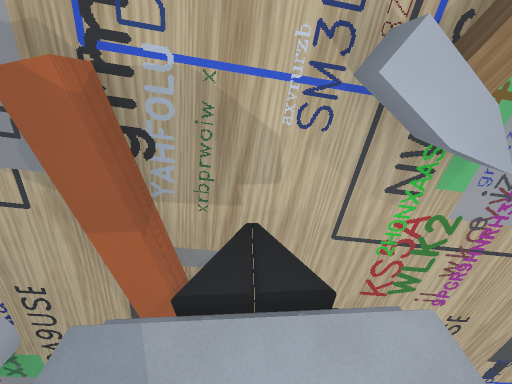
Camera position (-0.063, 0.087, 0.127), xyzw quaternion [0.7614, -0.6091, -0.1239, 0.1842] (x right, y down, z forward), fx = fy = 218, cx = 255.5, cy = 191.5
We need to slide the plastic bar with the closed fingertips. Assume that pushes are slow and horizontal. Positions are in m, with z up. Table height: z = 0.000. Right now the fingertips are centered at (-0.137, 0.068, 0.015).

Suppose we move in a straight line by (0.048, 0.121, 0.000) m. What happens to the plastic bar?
It slides, and turns counterclockwise by about 15° (seen from above).

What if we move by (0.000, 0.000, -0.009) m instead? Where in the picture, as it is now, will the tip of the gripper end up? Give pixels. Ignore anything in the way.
(251, 217)

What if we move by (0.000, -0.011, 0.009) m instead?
(270, 237)

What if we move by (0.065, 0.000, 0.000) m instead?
(281, 116)
